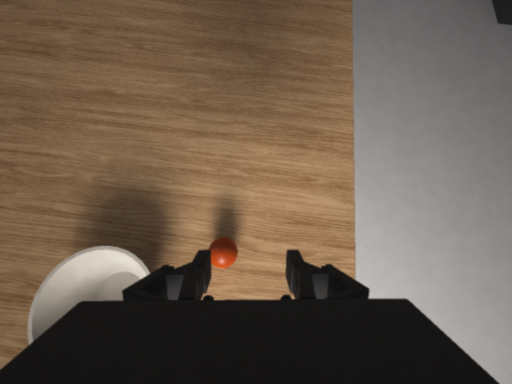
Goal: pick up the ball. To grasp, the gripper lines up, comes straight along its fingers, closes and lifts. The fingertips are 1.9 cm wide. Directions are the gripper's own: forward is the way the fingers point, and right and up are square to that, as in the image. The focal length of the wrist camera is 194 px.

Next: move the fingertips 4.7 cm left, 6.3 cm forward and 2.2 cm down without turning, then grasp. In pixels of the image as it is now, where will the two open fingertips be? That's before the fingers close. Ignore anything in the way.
(178, 249) and (230, 249)

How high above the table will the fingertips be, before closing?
2.0 cm

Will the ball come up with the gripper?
No

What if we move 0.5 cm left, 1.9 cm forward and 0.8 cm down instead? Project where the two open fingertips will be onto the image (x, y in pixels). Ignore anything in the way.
(210, 260) and (275, 259)

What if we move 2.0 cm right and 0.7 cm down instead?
(238, 271) and (311, 271)

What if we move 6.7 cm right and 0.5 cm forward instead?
(302, 259) and (372, 259)

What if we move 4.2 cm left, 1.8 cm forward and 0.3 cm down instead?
(164, 254) and (230, 254)

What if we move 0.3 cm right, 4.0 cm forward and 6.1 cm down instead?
(224, 298) and (278, 297)

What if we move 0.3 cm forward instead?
(212, 261) and (285, 260)

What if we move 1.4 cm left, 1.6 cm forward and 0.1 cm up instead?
(197, 251) and (265, 251)

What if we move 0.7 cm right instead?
(220, 263) and (295, 263)
